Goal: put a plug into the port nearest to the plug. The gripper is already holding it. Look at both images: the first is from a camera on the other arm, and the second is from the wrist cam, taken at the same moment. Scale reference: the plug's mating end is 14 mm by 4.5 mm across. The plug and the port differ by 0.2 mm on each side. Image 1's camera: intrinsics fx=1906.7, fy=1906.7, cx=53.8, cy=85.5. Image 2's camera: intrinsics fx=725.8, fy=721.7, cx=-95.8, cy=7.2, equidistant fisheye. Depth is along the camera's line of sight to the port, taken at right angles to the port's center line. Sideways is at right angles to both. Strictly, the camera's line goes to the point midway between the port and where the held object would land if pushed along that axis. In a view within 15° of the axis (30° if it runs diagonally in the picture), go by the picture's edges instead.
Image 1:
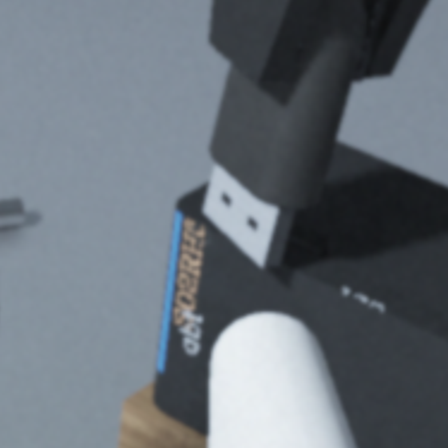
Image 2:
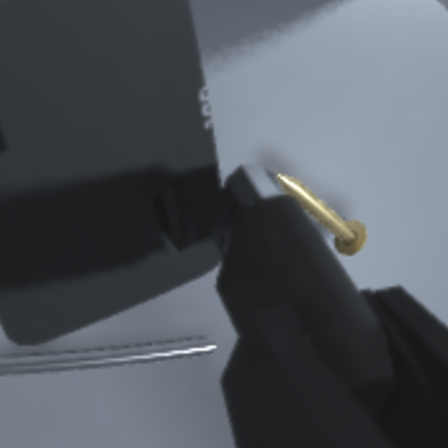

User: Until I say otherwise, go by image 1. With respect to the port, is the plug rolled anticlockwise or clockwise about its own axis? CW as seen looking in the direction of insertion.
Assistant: clockwise
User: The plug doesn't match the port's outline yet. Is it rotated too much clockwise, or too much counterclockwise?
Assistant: It's rotated too much clockwise.
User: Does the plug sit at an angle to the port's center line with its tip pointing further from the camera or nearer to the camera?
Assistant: nearer
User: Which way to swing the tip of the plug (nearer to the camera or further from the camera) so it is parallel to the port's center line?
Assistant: further
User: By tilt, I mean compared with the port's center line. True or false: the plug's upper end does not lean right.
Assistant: false
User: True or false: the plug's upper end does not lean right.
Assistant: false
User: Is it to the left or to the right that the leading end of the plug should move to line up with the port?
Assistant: right
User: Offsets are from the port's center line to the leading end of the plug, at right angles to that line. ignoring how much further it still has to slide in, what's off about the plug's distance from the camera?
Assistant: it's too close
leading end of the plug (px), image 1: [246, 239]
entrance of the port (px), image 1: [286, 230]
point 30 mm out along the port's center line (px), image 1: [318, 21]
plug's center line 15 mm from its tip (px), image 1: [273, 135]
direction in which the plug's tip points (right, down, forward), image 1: [-0.19, 0.90, 0.40]
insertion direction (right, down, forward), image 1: [-0.08, 0.90, 0.43]
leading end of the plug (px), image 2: [231, 205]
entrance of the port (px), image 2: [174, 217]
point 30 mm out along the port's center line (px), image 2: [276, 384]
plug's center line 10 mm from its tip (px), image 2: [258, 251]
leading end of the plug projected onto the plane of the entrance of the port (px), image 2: [227, 199]
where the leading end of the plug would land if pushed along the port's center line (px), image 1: [244, 248]
